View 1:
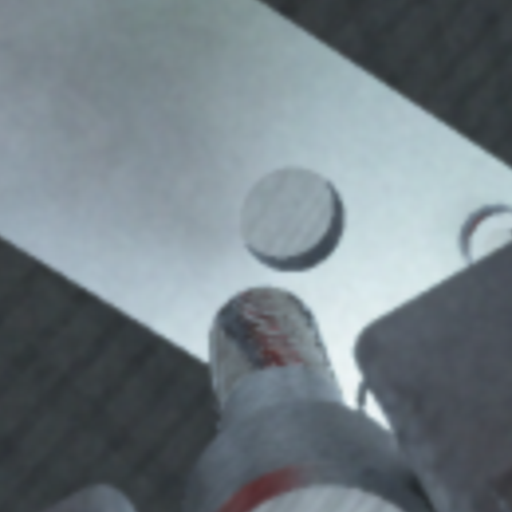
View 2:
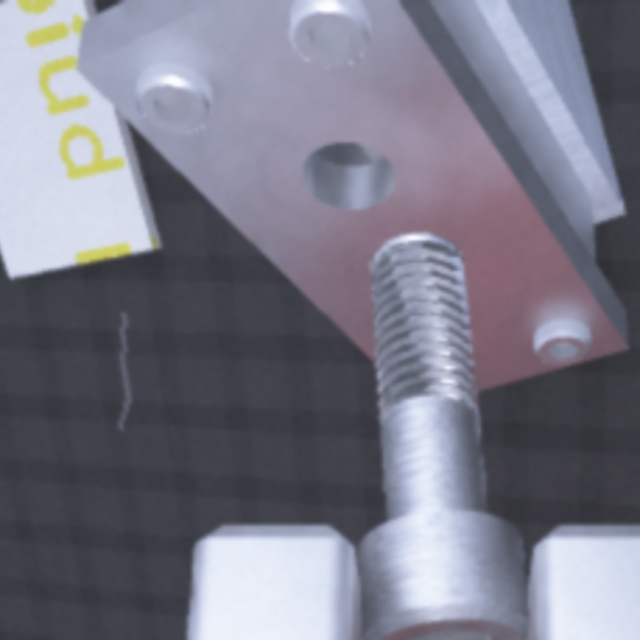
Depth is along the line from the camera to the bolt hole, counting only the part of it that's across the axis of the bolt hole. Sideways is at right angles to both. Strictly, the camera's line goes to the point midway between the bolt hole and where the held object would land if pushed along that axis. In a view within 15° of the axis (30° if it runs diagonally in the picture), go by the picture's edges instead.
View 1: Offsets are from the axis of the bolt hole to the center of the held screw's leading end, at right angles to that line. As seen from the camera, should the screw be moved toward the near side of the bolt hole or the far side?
near
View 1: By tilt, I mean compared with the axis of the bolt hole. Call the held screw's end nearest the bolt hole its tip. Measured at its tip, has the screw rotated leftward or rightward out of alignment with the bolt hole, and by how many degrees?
Rightward, 4°
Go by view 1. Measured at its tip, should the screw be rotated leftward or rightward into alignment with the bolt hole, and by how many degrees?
Leftward, 4°
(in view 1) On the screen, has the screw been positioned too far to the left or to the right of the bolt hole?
It has been positioned too far to the left.
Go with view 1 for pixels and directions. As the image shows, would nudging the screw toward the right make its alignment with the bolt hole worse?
No
